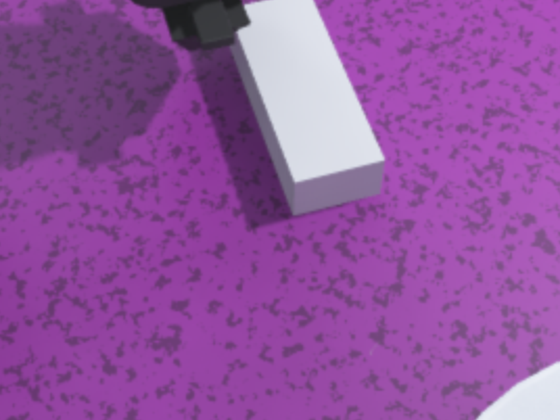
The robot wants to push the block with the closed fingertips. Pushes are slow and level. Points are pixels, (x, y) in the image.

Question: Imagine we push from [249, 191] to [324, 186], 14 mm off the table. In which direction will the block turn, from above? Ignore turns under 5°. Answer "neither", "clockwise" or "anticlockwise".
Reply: anticlockwise

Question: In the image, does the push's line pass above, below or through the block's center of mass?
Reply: Below it

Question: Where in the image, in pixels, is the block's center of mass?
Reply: [301, 97]

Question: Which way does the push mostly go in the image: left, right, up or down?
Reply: right
